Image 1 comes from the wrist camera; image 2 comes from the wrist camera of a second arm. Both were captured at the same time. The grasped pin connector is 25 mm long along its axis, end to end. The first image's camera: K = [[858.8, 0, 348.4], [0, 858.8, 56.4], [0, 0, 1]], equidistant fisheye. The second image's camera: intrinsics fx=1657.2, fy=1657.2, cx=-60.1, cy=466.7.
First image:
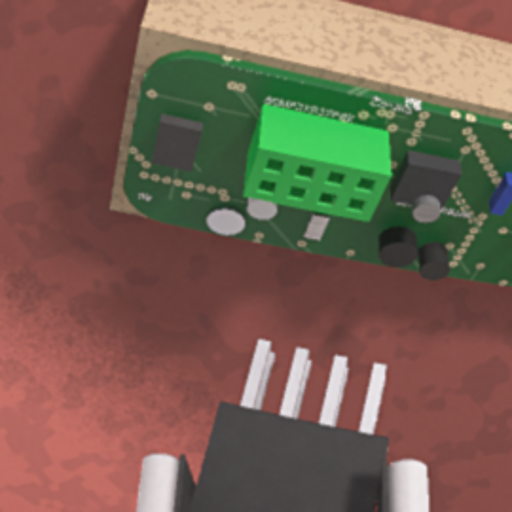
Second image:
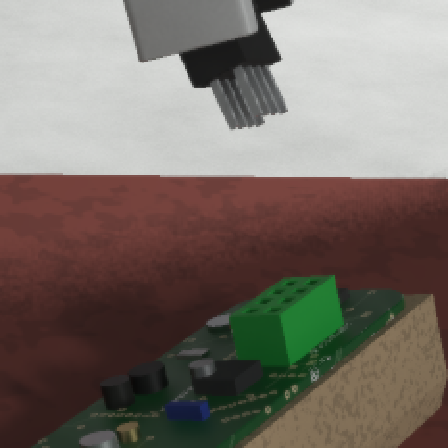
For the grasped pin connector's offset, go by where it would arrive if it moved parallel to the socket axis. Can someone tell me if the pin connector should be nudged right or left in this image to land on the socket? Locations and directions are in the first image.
It should be nudged left.

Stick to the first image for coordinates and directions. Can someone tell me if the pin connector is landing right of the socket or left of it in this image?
It's landing right of it.

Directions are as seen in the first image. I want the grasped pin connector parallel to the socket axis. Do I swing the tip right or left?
left

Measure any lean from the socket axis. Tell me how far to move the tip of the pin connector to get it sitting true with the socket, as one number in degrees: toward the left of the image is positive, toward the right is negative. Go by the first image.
12°

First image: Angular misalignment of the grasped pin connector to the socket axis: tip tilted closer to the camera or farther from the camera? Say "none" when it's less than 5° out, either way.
closer

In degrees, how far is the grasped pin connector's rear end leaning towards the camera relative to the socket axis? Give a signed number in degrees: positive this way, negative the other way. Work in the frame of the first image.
-17

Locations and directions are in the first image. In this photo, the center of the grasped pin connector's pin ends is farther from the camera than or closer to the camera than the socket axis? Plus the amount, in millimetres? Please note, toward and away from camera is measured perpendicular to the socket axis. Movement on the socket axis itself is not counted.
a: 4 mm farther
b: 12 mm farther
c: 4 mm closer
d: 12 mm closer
c

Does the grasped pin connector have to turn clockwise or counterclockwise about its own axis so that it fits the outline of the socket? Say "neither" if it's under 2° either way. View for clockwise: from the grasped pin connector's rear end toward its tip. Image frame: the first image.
clockwise

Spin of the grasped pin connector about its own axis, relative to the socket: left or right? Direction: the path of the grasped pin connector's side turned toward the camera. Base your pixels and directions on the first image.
left
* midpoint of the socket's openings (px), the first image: (316,186)
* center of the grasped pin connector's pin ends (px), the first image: (323,359)
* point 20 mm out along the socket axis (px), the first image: (314,284)
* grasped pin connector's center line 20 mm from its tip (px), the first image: (287,504)
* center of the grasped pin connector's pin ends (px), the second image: (259,120)
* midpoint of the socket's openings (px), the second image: (281,295)
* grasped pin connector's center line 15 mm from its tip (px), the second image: (227,48)
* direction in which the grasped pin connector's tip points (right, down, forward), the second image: [0.41, 0.91, 0.00]
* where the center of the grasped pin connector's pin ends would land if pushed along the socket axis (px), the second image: (297,295)
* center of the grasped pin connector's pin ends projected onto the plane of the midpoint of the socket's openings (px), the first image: (324,171)
